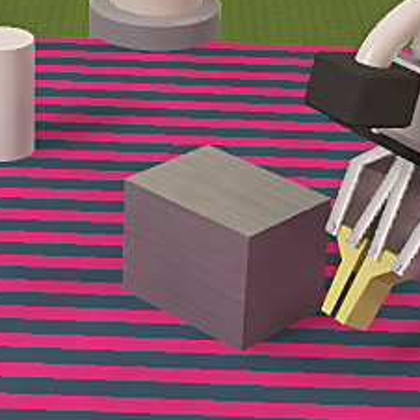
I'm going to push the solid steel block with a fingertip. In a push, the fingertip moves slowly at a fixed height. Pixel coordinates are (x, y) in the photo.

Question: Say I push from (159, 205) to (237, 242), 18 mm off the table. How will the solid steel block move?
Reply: It slides, and turns clockwise by about 45° (seen from above).
